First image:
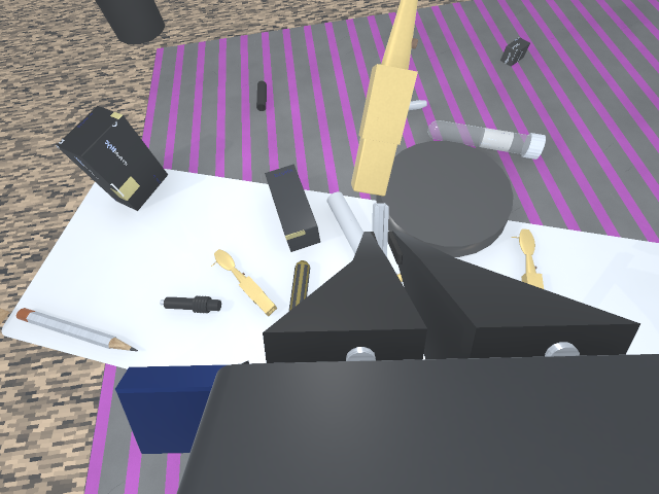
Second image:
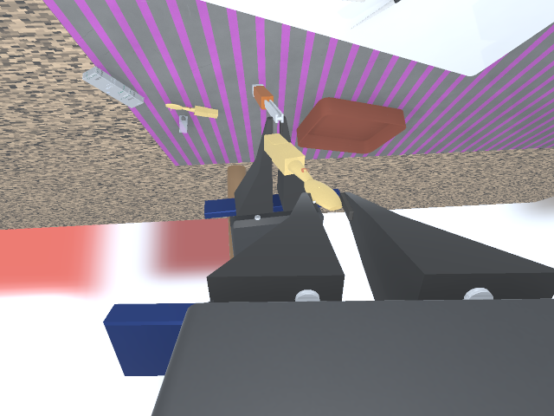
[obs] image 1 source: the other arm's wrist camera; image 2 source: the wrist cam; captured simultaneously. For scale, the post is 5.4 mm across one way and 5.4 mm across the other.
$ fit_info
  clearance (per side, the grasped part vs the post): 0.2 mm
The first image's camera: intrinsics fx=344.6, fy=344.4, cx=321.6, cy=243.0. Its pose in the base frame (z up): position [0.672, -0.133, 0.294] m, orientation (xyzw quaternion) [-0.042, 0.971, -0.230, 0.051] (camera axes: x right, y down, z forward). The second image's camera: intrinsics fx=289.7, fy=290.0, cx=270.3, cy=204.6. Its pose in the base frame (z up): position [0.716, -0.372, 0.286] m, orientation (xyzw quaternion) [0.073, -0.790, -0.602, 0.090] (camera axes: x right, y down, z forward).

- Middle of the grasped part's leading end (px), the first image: (367, 190)
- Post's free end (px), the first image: (380, 203)
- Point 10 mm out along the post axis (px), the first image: (381, 177)
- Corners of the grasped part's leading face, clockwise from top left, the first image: (350, 184), (380, 189), (385, 196), (353, 191)
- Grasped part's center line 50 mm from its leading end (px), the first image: (404, 22)
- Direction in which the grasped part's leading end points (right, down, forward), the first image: [-0.17, 0.91, 0.37]
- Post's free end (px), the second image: (279, 119)
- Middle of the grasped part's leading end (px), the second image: (271, 141)
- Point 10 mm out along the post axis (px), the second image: (282, 122)
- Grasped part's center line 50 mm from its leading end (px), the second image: (304, 175)
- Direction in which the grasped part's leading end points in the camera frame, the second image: [-0.34, -0.52, 0.78]
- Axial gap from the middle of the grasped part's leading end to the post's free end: 7.5 mm
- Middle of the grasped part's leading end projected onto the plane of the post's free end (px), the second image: (269, 138)
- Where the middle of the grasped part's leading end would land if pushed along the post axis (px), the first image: (366, 211)

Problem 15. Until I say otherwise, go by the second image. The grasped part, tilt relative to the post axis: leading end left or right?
Left

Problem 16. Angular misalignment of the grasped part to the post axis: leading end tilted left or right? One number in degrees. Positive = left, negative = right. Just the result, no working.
+11

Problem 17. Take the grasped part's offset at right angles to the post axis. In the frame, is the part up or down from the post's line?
It's down from the line in the frame.

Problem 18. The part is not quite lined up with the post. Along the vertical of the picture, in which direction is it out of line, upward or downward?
Downward

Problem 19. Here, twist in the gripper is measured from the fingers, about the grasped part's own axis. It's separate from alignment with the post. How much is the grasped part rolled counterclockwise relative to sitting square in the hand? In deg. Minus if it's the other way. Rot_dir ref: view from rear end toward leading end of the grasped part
-1

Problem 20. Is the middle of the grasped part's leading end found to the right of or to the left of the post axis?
Left

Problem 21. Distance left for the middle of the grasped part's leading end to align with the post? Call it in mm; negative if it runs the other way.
-6.8

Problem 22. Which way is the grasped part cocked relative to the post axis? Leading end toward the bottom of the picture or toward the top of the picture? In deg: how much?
Up, 4°

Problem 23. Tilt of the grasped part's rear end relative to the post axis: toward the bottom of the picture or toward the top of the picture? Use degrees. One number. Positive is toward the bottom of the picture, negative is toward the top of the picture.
+4
